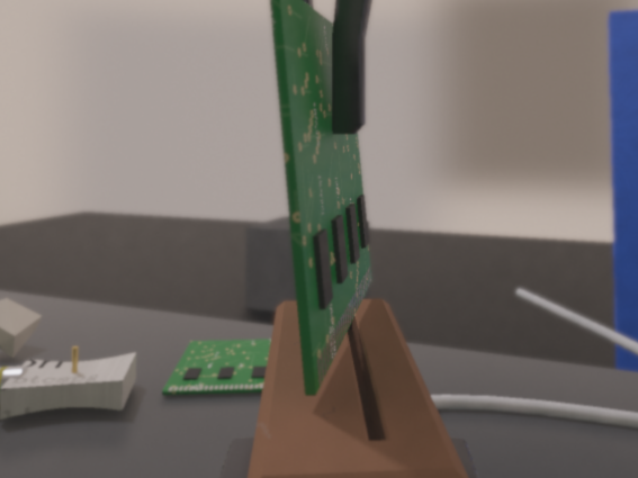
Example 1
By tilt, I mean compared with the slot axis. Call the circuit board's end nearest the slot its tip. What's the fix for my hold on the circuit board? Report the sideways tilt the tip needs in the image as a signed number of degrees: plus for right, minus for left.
-5°
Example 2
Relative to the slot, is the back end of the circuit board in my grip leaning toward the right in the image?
No
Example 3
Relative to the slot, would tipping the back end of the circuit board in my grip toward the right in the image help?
Yes
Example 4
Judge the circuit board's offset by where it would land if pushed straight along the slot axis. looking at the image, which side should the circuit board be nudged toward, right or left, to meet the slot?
right
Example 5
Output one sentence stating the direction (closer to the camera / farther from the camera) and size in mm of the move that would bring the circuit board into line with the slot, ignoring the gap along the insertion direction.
Move it 7.2 mm closer to the camera.
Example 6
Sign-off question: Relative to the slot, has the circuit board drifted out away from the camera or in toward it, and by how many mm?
Out away from the camera, 7.2 mm
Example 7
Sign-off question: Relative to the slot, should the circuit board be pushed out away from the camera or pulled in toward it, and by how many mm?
In toward the camera, 7.2 mm
